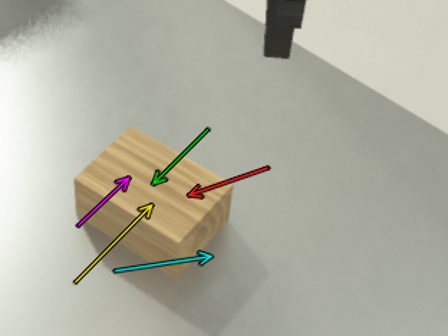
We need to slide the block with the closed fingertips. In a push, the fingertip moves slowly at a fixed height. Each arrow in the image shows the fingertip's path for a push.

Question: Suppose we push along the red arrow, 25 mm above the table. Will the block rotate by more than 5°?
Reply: Yes
